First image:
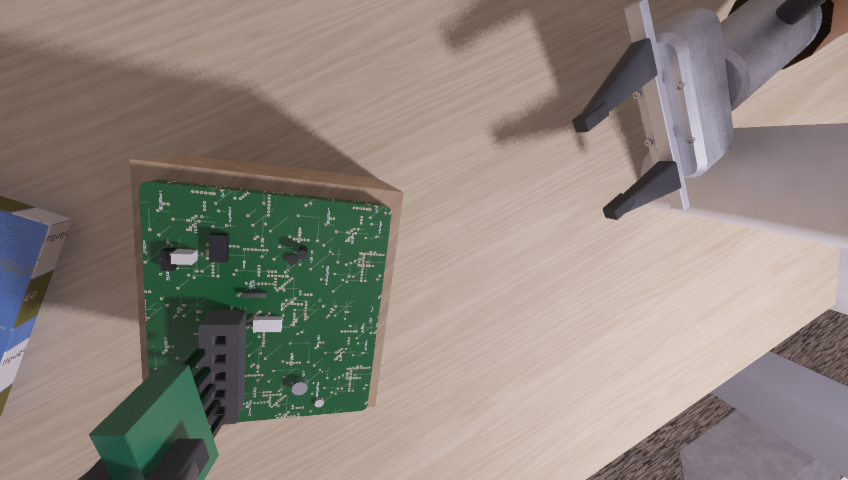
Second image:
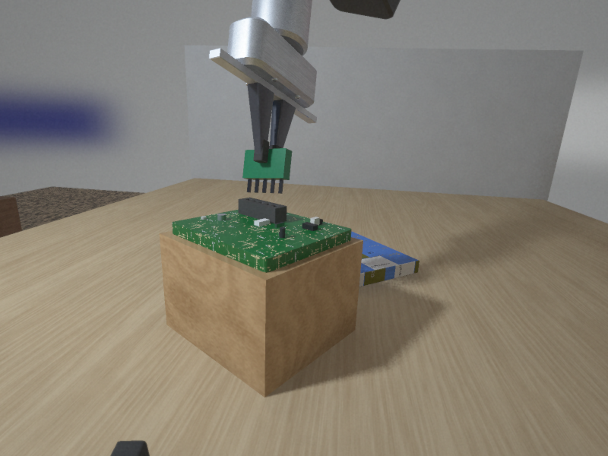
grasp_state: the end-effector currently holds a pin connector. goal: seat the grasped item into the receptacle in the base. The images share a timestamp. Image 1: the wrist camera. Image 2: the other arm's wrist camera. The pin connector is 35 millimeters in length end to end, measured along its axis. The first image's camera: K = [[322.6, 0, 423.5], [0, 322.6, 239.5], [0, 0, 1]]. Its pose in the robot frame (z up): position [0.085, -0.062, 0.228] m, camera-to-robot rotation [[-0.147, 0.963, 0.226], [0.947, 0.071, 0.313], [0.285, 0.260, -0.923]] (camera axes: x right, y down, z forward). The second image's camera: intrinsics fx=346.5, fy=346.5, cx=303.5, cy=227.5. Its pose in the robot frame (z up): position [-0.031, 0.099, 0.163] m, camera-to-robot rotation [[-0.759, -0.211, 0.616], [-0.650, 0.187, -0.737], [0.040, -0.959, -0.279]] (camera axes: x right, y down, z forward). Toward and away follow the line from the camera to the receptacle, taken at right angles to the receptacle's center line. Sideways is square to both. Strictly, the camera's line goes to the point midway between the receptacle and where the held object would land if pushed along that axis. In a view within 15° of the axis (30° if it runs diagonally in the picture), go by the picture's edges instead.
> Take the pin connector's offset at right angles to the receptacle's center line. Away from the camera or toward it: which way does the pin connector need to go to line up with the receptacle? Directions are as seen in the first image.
away
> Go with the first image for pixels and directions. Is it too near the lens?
Yes
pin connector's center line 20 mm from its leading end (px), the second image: (266, 168)
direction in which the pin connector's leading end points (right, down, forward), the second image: [-0.10, 1.00, -0.01]
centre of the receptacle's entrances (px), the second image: (261, 202)
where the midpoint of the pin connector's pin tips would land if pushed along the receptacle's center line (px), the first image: (219, 371)
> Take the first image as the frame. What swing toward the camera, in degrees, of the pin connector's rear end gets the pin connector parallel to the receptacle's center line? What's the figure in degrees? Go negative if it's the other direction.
13
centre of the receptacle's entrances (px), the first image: (219, 377)
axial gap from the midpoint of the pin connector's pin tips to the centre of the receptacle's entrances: 8 mm
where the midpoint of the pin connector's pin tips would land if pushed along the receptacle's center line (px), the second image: (263, 203)
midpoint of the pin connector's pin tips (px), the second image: (264, 192)
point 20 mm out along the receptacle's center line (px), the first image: (201, 415)
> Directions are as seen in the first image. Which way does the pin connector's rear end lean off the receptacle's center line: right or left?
left
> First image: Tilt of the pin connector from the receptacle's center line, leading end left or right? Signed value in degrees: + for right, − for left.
11
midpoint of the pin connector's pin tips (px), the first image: (212, 385)
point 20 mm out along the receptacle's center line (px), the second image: (261, 178)
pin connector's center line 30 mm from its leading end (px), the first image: (148, 469)
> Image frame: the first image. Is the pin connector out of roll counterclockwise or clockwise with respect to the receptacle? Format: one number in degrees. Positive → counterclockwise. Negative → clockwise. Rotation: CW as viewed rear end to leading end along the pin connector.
9
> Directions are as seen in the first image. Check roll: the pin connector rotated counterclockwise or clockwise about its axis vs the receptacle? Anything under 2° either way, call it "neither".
counterclockwise
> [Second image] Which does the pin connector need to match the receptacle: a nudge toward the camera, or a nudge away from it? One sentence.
It needs a nudge away from the camera.
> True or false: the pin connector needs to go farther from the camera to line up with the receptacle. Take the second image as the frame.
True
